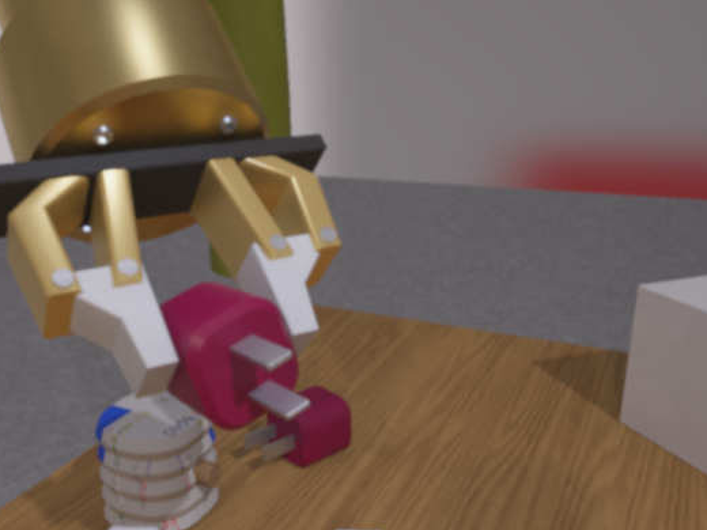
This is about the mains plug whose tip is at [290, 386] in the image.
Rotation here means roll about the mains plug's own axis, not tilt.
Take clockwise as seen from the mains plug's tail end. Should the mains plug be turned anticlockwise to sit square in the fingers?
yes
